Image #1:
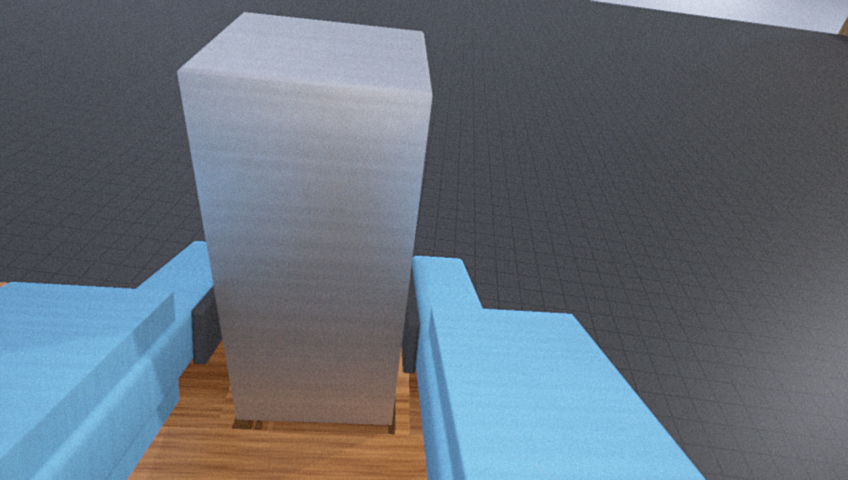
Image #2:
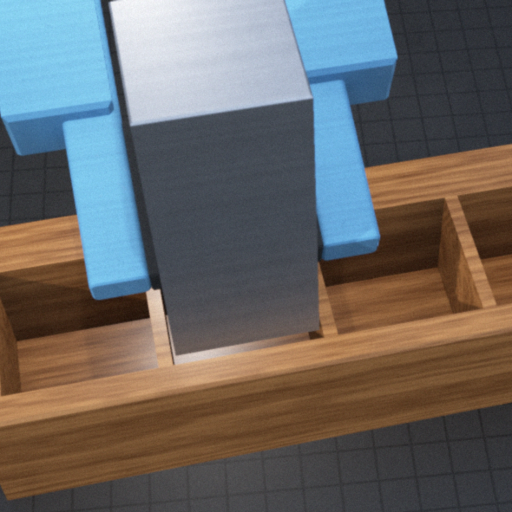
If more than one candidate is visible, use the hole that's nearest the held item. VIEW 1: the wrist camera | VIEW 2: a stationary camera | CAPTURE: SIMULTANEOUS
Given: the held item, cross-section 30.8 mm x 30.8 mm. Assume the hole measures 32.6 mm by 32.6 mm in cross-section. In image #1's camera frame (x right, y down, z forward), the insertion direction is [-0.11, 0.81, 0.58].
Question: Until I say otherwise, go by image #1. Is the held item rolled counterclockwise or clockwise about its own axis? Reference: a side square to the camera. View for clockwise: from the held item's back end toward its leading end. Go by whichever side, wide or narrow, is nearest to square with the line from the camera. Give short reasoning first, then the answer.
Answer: Across its leading end, its midline runs from (256, 360) to (390, 366)
Square to the camera, that would run from (255, 367) to (390, 360)
So it's rolled about 7° clockwise
Final answer: clockwise

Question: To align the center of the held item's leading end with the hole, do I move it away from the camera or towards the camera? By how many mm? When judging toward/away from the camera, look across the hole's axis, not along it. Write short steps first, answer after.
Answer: Image #1: leading end at (324, 363), hole at (324, 368)
Image #2: leading end at (235, 286), hole at (236, 291)
Let g be the gap along the axis, d the offset away from image #1's camera, and s the offset to the right in image #1
s ≈ 0.0 mm
In image #1 it looks 1.0 mm out along the axis: 0.64 g + 0.76 d = 1.0
In image #2 it looks 0.9 mm out along the axis: 0.6 g - 0.79 d - 0.16 s = 0.9
Solving: g = 1.5 mm, d = 0.0 mm
Final answer: 0.0 mm

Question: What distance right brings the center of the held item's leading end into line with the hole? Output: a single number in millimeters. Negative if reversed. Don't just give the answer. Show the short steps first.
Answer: Leading end at (324, 363), hole at (324, 368)
Gap along the axis ≈ 1.5 mm
Pushed straight in, it lands at (324, 368)
Its miss has a component of 0.0 px left
Scale that way ≈ 4.48 px/mm
Offset = 0.0 / 4.48 = 0.0 mm
Final answer: 0.0

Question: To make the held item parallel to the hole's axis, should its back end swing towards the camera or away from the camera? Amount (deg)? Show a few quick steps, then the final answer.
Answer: If it were straight, the held item would be seen about 41° from end-on
It's seen about 41° from end-on
Its back end leans 41 - 41 = 0°
Final answer: 0 degrees
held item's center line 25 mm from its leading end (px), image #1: (324, 278)
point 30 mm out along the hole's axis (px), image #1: (324, 265)
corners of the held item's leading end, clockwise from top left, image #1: (270, 313), (391, 320), (389, 424), (239, 418)
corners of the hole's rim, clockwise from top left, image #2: (152, 246), (294, 222), (324, 337), (173, 365)
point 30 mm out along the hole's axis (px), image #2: (226, 202)
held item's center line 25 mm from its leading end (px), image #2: (227, 213)
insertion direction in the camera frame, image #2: [-0.02, 0.57, 0.82]
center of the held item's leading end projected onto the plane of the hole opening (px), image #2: (236, 291)
